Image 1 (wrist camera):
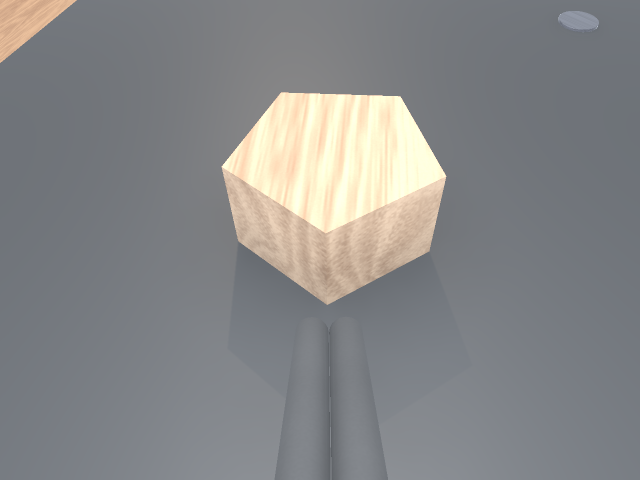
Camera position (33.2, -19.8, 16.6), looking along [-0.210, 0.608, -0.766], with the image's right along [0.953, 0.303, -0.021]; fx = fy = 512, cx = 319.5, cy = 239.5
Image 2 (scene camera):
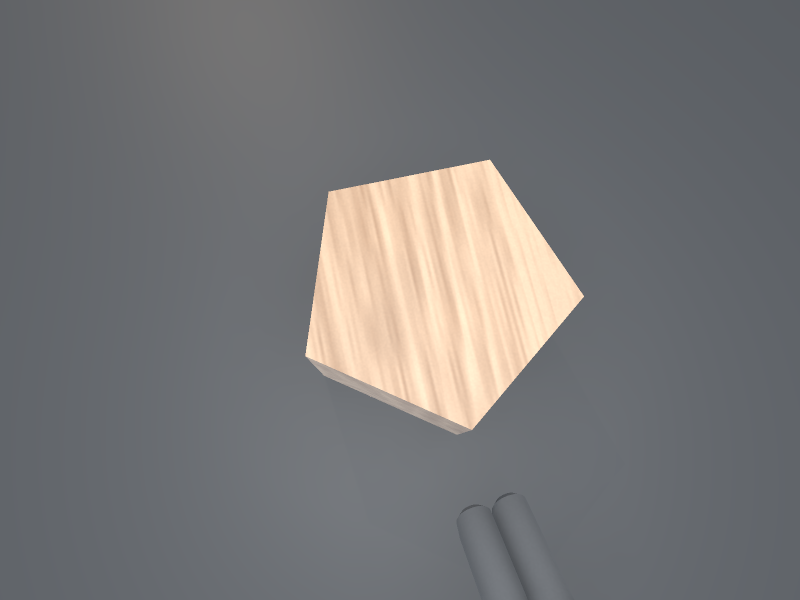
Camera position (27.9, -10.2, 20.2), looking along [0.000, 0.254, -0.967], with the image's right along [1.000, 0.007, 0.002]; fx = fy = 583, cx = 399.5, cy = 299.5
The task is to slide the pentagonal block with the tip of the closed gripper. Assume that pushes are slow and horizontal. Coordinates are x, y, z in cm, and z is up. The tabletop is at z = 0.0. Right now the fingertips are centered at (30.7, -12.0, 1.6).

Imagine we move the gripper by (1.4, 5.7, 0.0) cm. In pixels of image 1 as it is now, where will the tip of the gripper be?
(406, 227)

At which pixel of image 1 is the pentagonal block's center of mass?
(334, 188)

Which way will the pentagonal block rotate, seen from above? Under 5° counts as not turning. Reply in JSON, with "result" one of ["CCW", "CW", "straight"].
{"result": "CCW"}

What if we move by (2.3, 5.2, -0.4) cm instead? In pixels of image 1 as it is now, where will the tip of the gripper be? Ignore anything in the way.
(426, 247)

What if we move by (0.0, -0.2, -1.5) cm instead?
(327, 368)

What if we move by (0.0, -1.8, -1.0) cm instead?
(313, 404)
